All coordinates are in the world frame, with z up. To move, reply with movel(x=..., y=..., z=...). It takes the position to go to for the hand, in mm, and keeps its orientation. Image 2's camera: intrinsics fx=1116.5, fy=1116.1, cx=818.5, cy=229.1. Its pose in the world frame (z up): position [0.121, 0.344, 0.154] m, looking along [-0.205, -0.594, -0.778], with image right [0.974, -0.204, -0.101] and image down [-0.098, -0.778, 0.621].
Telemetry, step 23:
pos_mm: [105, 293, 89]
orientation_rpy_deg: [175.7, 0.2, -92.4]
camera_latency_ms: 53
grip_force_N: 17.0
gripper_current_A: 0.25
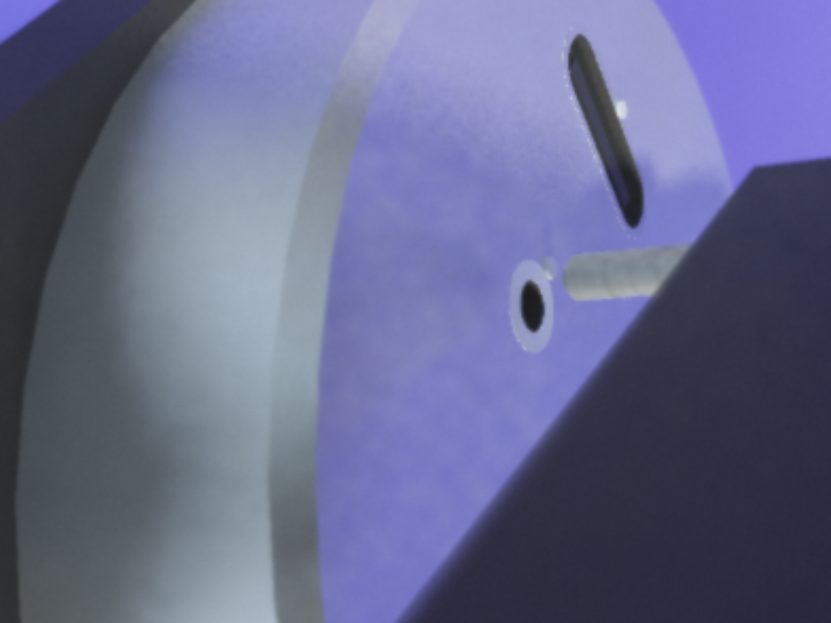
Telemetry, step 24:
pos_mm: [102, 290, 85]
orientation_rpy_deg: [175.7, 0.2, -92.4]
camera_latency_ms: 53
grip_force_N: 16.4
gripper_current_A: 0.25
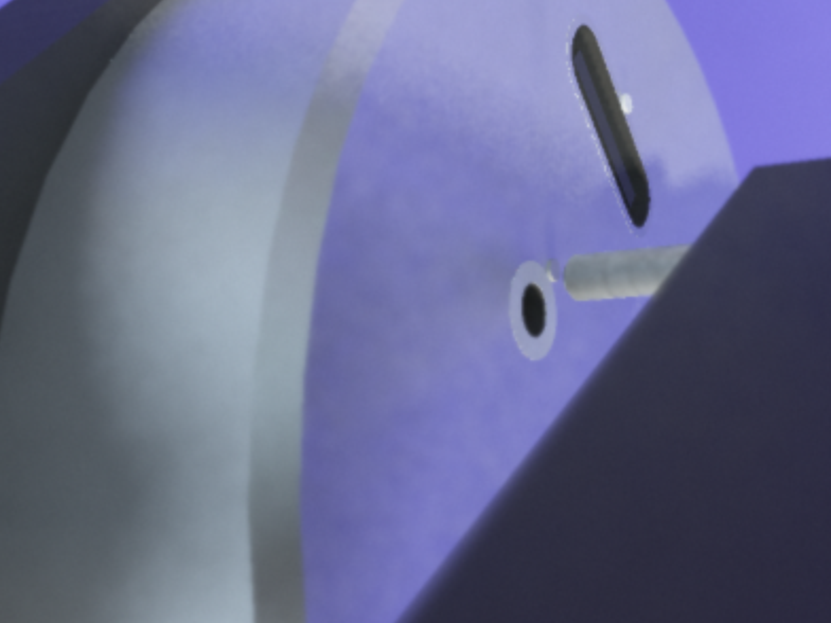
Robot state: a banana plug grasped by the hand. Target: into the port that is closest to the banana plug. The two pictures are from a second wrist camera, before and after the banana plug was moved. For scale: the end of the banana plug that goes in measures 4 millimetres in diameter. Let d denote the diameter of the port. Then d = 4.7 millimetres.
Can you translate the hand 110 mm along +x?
movel(x=212, y=290, z=85)

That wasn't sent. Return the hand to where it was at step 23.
movel(x=105, y=293, z=89)

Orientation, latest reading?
[175.7, 0.2, -92.4]

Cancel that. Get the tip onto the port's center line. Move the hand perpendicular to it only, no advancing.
movel(x=102, y=290, z=89)
